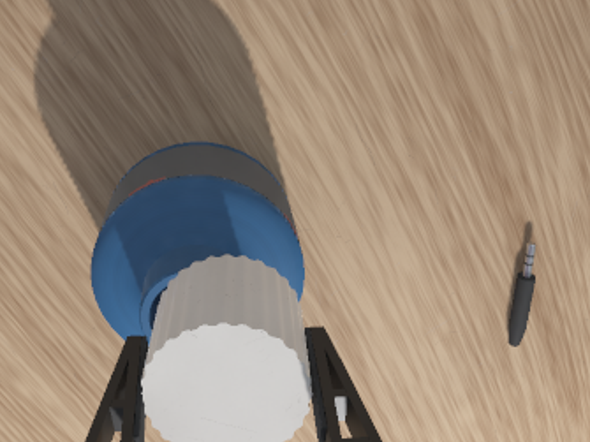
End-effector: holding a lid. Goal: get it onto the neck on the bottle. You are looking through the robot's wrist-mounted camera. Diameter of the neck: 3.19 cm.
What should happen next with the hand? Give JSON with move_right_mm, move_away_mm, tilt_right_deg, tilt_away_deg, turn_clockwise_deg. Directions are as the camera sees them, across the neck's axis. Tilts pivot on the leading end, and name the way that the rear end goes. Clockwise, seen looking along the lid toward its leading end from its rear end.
{"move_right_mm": -8.9, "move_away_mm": 10.0, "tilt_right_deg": 2, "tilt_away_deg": 2, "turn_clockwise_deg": 0}
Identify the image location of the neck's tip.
[195, 319]
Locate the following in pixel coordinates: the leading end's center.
[229, 320]
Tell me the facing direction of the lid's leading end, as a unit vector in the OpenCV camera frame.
[0.11, -0.50, 0.86]
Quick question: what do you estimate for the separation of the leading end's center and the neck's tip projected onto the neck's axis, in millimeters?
16
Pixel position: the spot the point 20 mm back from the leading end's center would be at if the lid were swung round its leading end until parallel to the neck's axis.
[231, 368]
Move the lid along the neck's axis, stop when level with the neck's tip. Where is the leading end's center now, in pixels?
[228, 288]
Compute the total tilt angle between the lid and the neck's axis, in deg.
3.1
